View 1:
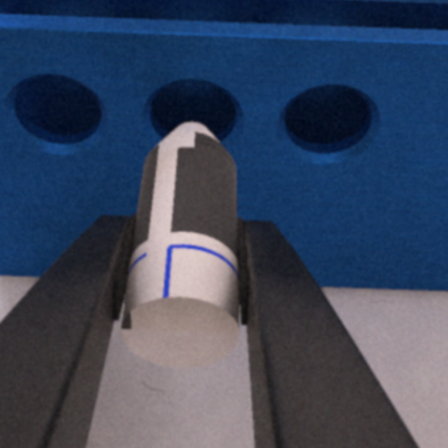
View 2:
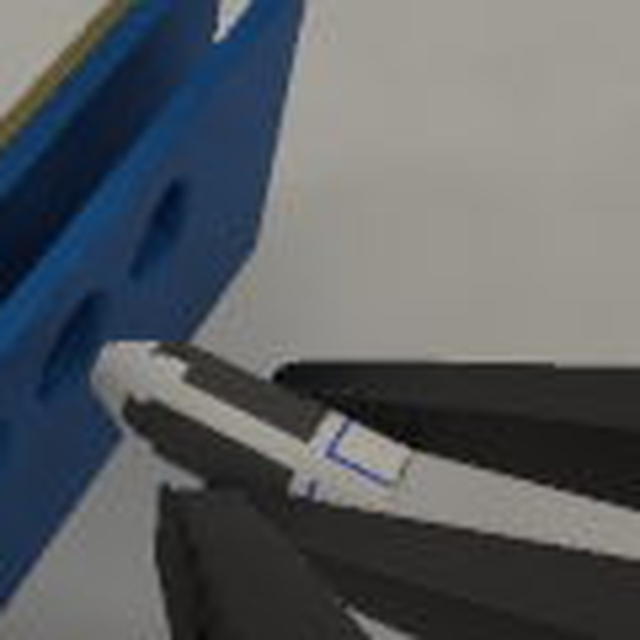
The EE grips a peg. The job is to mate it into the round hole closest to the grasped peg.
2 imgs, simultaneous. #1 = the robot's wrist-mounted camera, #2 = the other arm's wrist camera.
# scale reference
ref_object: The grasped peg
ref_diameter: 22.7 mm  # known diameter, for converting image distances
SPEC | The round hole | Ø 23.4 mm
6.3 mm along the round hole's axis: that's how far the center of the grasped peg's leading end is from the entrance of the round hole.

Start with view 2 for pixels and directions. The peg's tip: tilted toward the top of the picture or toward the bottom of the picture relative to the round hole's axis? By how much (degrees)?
0 degrees
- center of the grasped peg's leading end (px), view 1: (192, 136)
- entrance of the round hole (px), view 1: (192, 120)
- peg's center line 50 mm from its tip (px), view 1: (182, 295)
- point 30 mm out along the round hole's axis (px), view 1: (187, 201)
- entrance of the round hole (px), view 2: (73, 350)
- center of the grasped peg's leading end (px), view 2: (101, 364)
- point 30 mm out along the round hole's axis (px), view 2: (210, 419)
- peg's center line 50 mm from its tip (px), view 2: (339, 484)
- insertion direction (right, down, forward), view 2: [-0.84, -0.40, 0.36]
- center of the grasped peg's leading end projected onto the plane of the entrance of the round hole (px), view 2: (73, 350)
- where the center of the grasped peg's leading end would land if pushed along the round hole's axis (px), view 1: (192, 121)

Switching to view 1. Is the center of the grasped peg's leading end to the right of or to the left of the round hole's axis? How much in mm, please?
right, 0.1 mm
